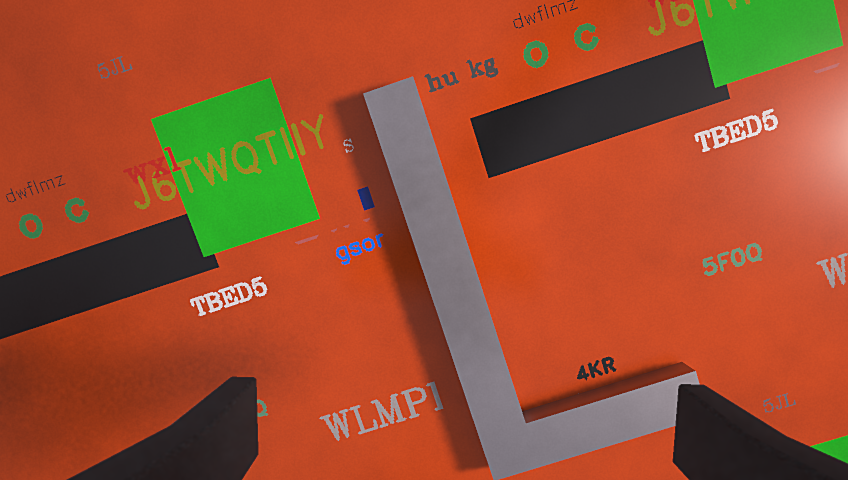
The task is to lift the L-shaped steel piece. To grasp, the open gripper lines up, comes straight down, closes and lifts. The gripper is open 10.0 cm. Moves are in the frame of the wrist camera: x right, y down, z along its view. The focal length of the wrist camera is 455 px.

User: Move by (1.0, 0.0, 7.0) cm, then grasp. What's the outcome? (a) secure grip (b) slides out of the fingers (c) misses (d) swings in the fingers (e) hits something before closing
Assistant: c
